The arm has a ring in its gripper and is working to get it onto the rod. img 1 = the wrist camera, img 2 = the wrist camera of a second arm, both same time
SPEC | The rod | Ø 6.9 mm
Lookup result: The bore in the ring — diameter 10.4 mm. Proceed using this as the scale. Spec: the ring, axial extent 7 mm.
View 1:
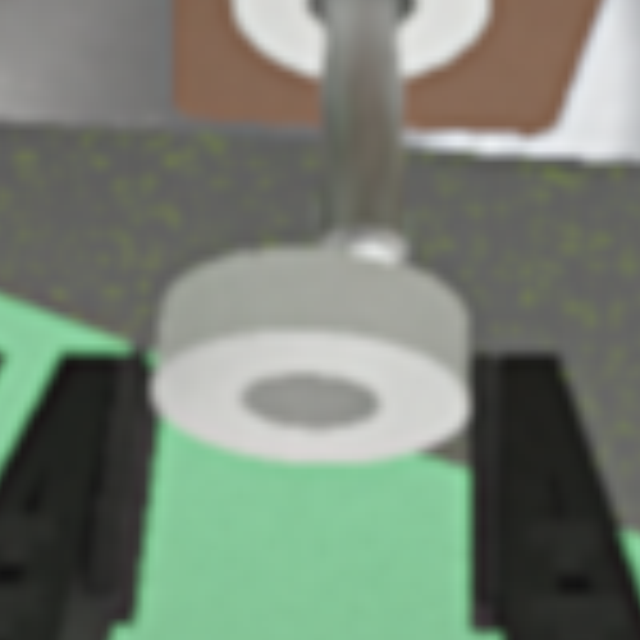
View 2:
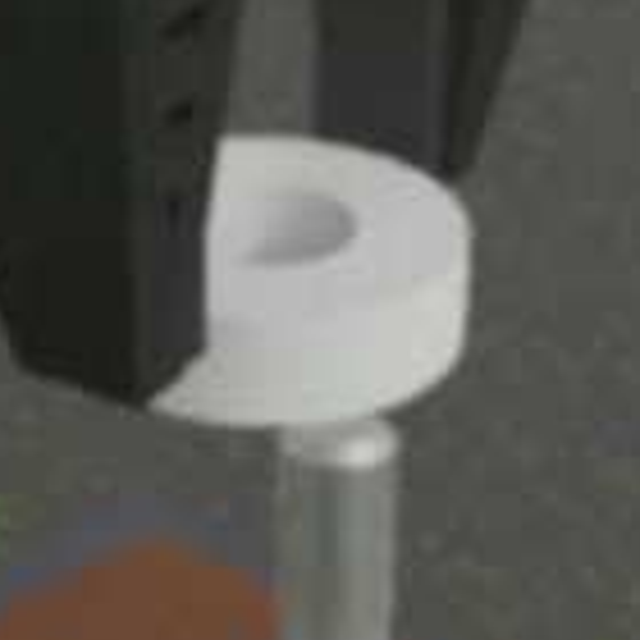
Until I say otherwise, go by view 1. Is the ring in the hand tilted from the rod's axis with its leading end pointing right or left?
Right

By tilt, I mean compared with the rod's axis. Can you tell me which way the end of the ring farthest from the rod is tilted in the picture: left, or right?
Left

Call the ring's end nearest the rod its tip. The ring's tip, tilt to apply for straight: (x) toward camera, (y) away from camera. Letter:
y

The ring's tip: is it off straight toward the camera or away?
Toward, by 2°.

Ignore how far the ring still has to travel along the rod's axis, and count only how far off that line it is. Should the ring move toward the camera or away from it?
away

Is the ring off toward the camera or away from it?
toward

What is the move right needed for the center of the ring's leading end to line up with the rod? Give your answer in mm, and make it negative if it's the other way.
3

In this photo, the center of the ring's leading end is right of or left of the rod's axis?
Left
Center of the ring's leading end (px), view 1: (315, 319)
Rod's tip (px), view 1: (361, 262)
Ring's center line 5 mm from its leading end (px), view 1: (311, 382)
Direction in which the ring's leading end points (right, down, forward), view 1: [0.03, -0.81, 0.59]
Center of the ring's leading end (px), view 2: (264, 327)
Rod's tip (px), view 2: (338, 424)
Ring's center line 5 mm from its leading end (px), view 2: (265, 248)
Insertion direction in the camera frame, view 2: [-0.03, 0.86, 0.52]
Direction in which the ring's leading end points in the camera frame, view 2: [-0.04, 0.83, 0.56]
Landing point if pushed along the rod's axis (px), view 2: (263, 430)
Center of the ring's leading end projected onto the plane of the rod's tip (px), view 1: (317, 242)
